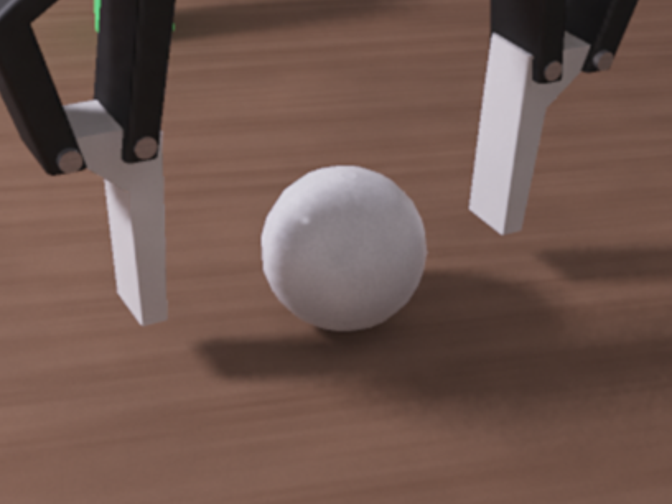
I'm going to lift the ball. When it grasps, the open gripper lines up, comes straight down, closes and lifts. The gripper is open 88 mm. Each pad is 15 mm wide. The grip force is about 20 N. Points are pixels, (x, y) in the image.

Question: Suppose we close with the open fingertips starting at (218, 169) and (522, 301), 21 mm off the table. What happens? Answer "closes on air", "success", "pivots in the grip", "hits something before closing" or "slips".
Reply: success
